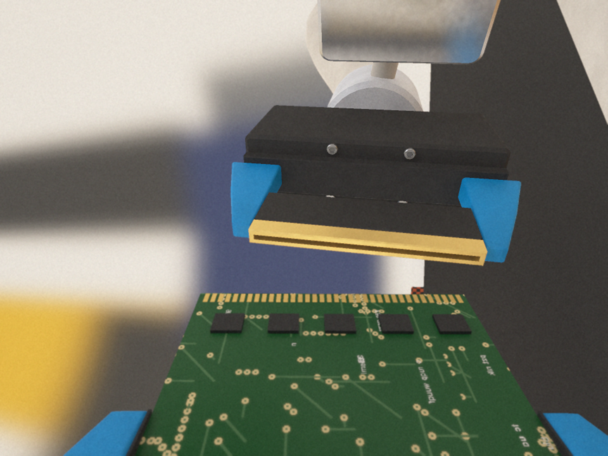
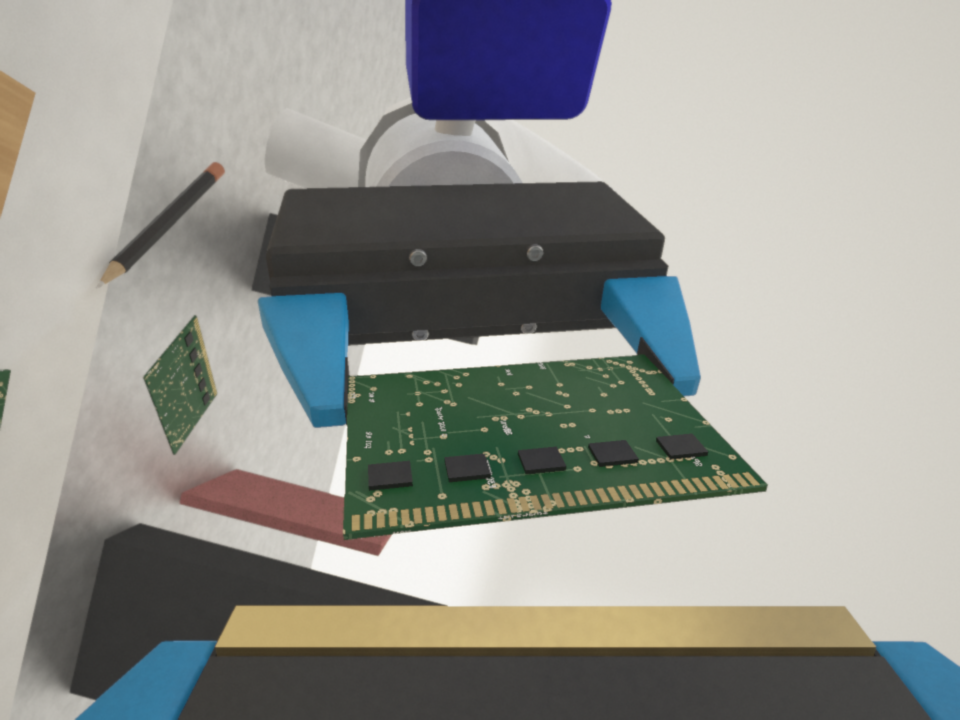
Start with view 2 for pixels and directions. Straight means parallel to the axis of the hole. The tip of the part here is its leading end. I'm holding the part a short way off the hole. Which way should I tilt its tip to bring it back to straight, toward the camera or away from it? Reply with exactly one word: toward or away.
toward

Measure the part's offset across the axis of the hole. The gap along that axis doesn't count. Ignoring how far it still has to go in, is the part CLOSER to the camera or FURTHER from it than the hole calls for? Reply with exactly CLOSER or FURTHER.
FURTHER

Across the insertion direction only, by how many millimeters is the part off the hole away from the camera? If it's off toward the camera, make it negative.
+2 mm

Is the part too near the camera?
No

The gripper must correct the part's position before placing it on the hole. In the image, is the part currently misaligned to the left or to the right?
To the right

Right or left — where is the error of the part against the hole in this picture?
Right

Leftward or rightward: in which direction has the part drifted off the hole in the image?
Rightward

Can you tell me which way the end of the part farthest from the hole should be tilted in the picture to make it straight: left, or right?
Right
